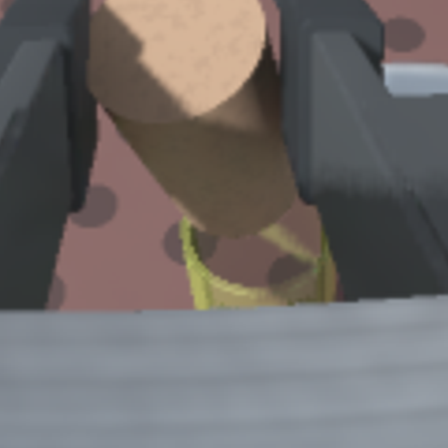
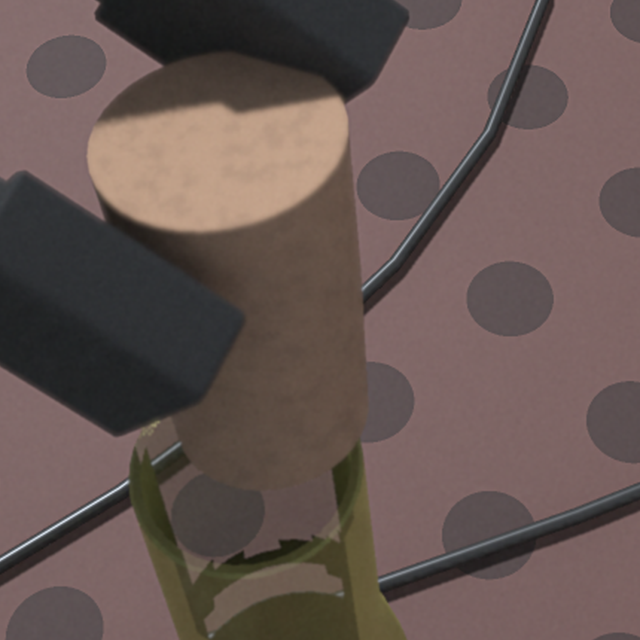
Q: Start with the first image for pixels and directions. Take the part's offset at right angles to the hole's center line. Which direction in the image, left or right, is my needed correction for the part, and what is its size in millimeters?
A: Right, 2.7 mm

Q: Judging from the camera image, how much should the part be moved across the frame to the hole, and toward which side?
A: 2.7 mm toward the right

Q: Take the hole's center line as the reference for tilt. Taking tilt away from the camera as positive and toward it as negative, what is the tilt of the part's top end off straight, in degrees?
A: -7°

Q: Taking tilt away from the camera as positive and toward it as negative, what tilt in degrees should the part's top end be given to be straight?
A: +7°

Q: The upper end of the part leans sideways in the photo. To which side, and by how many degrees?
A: Left, 9°

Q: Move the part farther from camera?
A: No

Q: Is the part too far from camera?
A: Yes

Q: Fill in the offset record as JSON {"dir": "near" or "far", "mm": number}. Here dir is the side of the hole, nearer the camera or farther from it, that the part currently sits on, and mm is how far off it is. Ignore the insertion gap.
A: {"dir": "far", "mm": 2.8}
